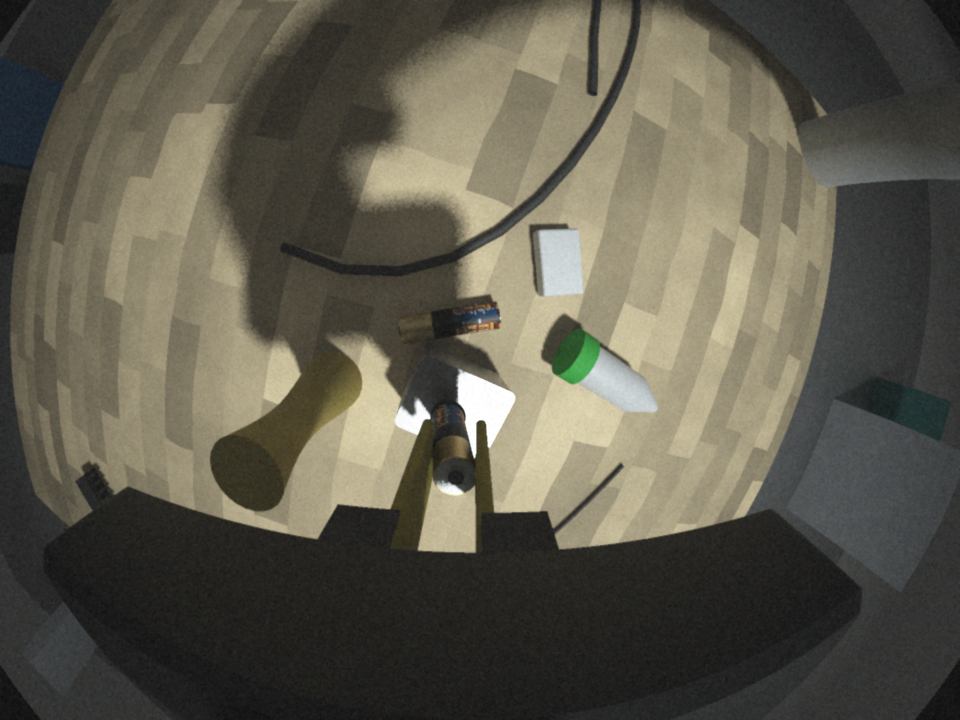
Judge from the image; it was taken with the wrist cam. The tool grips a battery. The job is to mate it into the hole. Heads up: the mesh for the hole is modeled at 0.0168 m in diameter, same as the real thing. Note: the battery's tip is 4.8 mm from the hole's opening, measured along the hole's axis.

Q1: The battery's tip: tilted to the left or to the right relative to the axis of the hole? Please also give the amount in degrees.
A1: 0°
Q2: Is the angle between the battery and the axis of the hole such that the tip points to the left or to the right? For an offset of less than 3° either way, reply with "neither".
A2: neither
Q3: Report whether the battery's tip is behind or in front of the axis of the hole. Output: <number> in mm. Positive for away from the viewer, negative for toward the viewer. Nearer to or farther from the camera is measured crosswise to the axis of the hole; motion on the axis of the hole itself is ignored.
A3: -1.2
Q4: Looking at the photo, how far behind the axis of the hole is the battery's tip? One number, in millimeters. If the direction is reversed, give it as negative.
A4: -1.2
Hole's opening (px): (448, 417)
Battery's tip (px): (448, 418)
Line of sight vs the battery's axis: 22°
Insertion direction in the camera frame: [-0.12, -0.19, 0.97]
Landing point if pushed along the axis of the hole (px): (447, 415)
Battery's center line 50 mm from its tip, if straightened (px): (455, 476)
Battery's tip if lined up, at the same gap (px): (448, 421)
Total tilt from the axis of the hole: 0°
